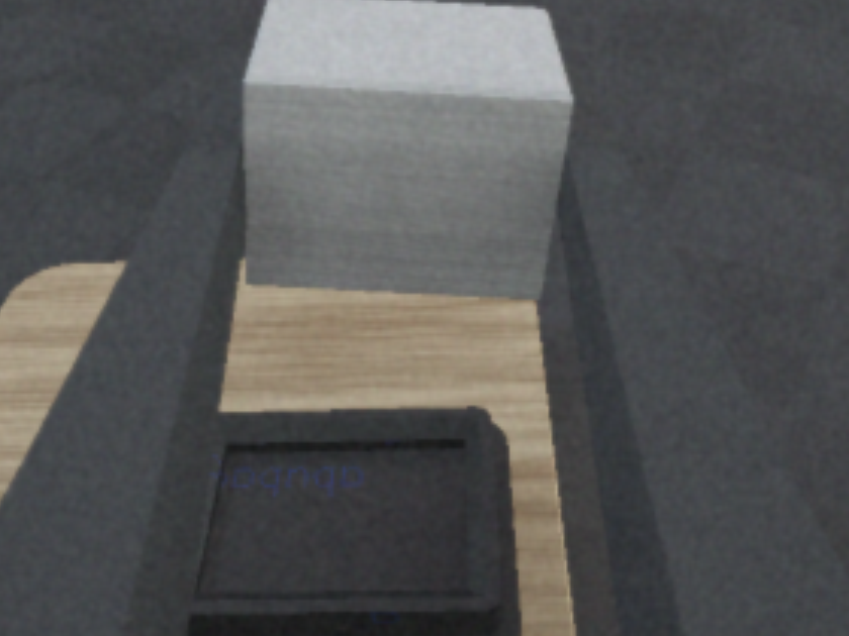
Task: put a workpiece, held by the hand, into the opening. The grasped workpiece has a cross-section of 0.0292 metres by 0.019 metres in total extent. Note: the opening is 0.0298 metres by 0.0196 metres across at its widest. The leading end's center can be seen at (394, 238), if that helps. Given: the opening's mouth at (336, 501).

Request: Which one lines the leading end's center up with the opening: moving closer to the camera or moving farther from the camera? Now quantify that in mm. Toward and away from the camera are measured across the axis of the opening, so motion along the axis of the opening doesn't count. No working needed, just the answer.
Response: Closer, 8.8 mm
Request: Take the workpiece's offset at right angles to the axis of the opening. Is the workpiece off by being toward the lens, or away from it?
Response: Away from the lens, 8.8 mm.
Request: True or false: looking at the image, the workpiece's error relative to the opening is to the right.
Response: True
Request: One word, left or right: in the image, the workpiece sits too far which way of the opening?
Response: right
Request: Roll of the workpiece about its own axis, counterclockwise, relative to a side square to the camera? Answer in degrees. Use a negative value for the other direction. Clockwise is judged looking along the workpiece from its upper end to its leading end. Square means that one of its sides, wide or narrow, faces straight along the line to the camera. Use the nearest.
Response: 2
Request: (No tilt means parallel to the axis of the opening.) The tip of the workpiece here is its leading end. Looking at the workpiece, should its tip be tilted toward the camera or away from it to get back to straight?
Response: away
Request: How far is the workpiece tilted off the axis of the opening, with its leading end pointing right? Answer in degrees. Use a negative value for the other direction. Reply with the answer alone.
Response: -8
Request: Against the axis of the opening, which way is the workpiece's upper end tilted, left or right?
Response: Right
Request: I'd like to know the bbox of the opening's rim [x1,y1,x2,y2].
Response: [191, 428, 468, 583]
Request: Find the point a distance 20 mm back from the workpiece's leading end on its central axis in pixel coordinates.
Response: (406, 75)
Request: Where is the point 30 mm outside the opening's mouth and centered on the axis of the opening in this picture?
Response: (307, 309)
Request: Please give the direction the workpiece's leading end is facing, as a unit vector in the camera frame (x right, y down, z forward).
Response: [-0.06, 0.88, 0.48]
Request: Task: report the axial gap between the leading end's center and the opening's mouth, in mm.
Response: 30.2 mm
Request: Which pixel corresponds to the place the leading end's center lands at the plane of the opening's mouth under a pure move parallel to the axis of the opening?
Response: (411, 428)
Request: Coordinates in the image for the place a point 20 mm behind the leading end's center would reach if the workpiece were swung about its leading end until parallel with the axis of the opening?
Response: (380, 80)
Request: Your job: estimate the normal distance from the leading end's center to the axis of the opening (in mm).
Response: 13.1 mm
